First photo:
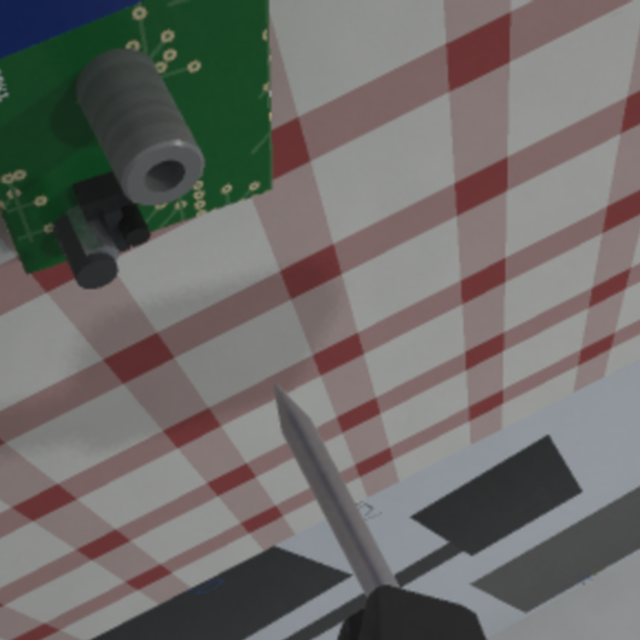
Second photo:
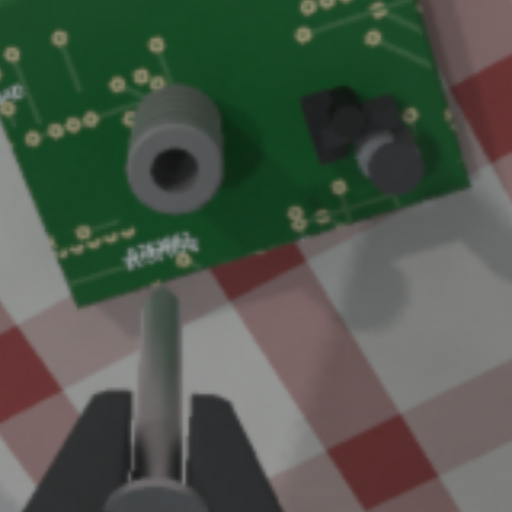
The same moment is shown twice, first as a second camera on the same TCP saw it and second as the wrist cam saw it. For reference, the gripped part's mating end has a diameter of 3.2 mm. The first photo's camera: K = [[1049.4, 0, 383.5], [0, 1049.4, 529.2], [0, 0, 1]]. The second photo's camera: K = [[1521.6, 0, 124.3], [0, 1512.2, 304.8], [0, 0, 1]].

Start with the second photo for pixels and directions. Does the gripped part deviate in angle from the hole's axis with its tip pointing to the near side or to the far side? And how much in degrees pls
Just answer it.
1° to the far side
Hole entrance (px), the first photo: [164, 176]
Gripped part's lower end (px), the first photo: [275, 385]
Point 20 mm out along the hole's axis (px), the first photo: [239, 322]
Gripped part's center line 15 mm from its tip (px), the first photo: [341, 512]
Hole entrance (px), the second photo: [174, 170]
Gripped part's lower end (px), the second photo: [162, 286]
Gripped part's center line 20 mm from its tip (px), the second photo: [159, 399]
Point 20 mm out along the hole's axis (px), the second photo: [171, 247]
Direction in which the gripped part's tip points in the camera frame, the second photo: [0.03, -0.40, 0.91]
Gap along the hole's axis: 28.5 mm
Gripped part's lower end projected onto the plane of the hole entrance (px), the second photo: [169, 170]
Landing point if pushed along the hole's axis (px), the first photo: [165, 172]
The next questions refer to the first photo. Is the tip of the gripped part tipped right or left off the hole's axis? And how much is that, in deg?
0°
